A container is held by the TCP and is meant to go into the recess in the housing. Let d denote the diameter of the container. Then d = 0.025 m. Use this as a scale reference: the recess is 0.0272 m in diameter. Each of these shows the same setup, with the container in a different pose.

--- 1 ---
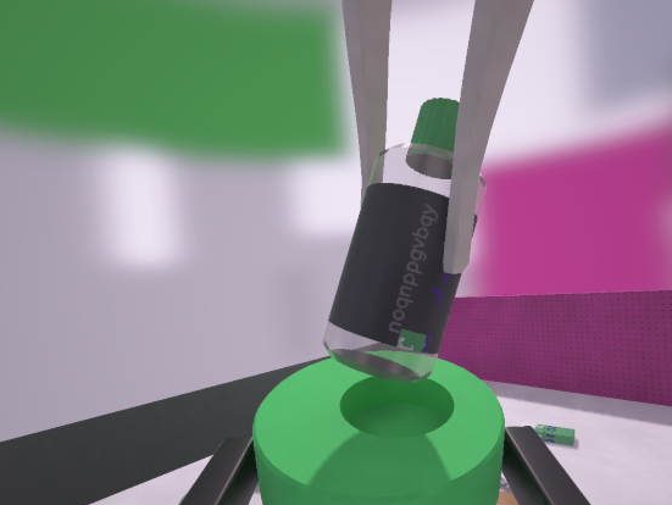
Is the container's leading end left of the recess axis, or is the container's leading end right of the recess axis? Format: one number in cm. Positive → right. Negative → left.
-0.5
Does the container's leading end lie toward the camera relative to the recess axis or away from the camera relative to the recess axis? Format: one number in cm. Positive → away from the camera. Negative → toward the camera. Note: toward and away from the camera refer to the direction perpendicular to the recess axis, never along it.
-0.4
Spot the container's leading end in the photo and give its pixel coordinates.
(374, 364)
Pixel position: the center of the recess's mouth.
(396, 400)
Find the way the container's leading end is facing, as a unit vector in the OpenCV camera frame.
[-0.28, 0.96, 0.00]
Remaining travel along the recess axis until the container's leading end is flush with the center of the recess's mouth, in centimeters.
1.2 cm

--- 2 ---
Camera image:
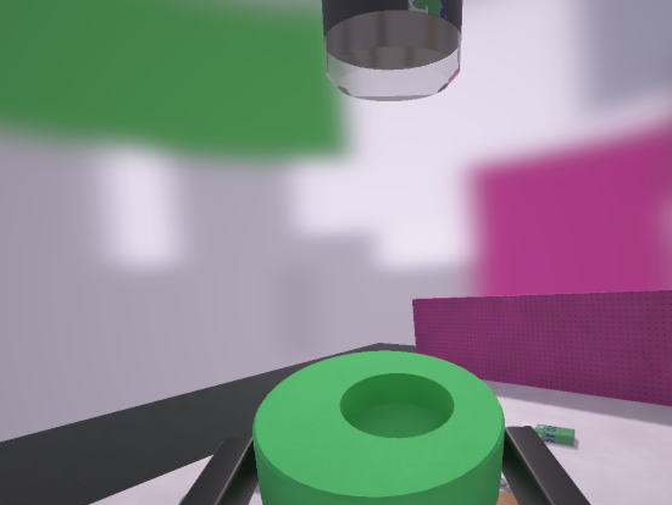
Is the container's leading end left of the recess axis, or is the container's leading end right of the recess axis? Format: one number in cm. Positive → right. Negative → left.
0.0
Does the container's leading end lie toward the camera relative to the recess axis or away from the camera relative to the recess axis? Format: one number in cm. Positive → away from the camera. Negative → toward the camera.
0.0
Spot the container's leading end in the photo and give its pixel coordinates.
(392, 86)
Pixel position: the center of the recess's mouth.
(396, 400)
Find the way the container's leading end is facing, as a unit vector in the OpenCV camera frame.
[0.02, 0.97, 0.26]
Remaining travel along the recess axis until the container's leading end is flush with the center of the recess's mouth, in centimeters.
6.8 cm

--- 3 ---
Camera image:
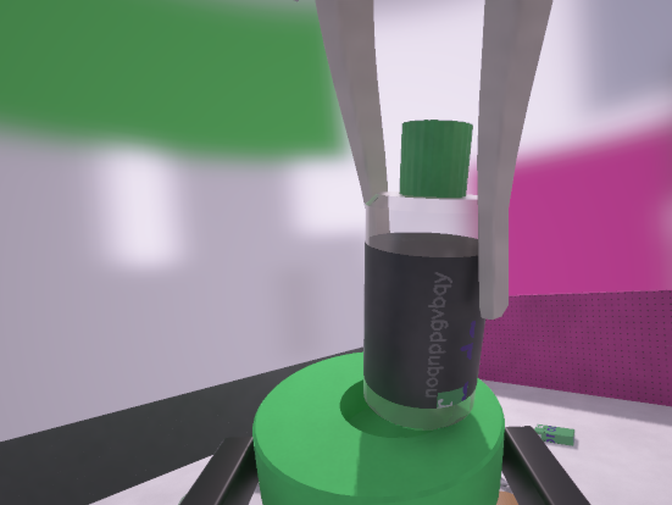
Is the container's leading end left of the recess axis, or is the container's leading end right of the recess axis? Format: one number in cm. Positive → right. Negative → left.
0.5
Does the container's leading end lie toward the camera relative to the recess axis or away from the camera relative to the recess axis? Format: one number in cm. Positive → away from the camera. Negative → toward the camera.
-0.3
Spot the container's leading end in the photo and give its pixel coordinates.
(417, 398)
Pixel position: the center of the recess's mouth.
(396, 400)
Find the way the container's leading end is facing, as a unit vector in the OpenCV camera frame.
[-0.03, 0.95, 0.32]
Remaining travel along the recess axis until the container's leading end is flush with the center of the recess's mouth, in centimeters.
0.2 cm

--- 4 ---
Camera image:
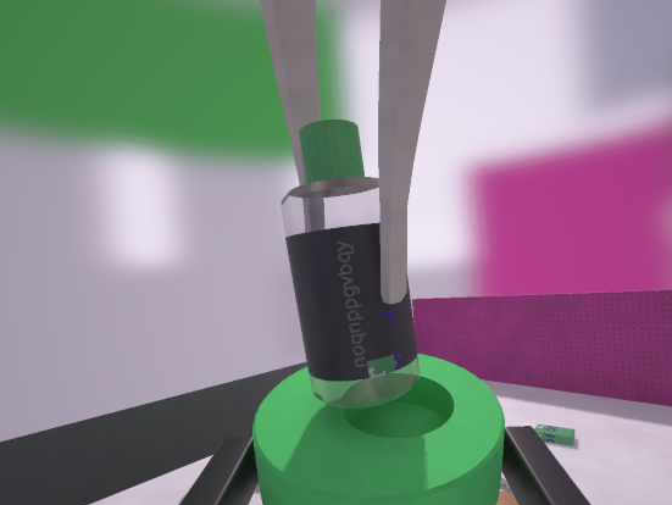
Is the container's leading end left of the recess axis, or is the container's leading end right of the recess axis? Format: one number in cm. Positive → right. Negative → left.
-0.7
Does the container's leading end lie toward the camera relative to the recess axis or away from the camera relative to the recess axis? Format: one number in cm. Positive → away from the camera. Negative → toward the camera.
-0.1
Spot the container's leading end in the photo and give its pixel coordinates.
(367, 387)
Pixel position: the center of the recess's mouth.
(396, 400)
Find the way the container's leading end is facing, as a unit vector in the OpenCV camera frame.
[0.14, 0.98, 0.13]
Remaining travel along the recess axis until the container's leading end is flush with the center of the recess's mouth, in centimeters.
0.5 cm

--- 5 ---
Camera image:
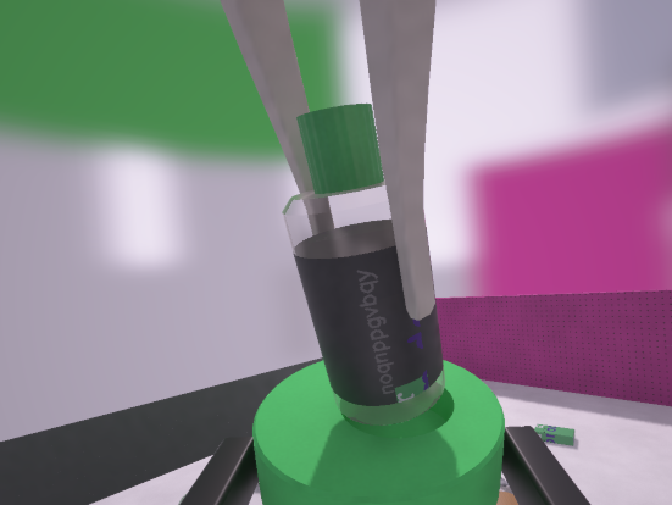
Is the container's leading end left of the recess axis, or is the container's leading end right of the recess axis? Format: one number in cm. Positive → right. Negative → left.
-0.1
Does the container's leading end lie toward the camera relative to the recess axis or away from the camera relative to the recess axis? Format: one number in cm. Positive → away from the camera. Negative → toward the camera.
-0.4
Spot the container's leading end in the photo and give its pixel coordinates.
(390, 390)
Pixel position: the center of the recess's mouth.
(396, 400)
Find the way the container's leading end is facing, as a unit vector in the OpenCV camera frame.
[0.17, 0.91, 0.38]
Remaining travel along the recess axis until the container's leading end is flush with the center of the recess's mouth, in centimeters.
0.5 cm

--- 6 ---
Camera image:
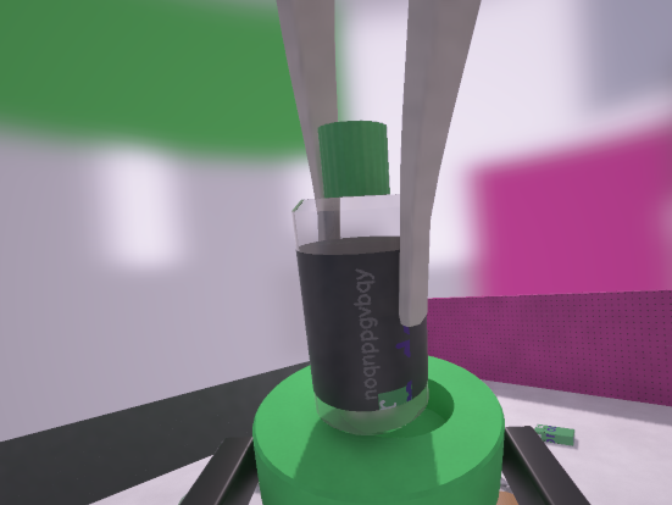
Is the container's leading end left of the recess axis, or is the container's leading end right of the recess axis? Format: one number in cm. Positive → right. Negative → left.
-0.6
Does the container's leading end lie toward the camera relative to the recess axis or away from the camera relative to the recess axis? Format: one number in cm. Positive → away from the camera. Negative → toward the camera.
-0.5
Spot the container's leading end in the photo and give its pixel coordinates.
(372, 404)
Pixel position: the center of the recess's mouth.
(396, 400)
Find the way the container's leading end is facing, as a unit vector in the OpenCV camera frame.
[0.05, 0.96, 0.27]
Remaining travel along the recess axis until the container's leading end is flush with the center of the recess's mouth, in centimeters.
0.2 cm
